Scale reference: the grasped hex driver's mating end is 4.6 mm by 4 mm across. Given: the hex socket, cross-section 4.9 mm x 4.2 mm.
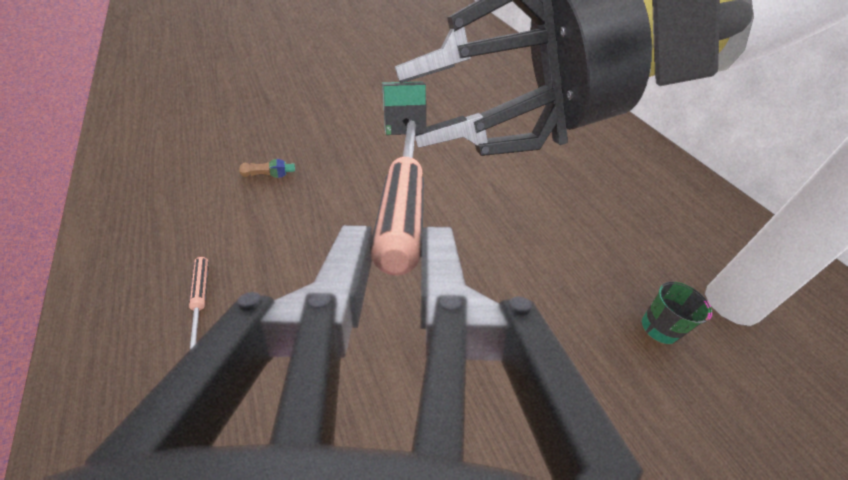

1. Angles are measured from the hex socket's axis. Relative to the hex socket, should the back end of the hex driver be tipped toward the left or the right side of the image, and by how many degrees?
Toward the right side, 8 degrees
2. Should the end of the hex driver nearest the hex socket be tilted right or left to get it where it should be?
left
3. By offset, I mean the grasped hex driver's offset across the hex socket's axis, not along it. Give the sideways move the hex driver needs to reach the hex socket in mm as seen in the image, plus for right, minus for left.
-3.1 mm
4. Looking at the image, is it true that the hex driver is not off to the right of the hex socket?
No
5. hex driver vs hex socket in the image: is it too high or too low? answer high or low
low
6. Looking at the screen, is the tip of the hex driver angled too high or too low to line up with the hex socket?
Too high
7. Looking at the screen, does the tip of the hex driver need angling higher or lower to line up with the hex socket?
Lower
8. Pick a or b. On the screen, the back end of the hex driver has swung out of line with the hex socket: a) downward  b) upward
a
